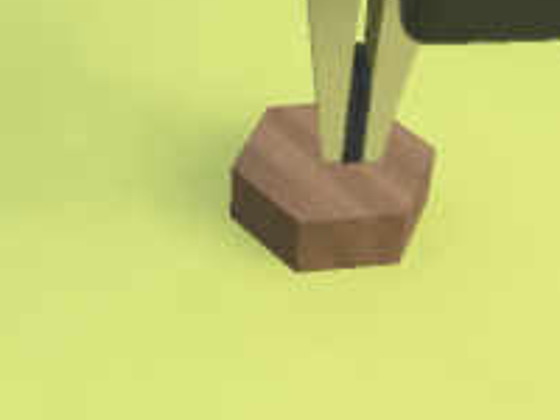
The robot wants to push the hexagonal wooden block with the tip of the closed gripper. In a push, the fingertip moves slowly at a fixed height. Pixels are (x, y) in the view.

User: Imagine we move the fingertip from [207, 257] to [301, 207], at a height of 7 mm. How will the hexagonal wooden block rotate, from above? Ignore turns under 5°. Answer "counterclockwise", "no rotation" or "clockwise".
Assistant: no rotation
